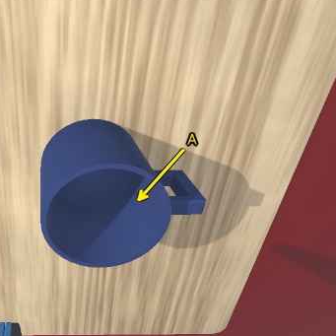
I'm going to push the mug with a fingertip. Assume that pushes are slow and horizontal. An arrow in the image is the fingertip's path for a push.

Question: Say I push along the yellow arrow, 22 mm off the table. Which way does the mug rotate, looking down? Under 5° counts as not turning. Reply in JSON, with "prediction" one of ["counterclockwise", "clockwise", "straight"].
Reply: {"prediction": "clockwise"}
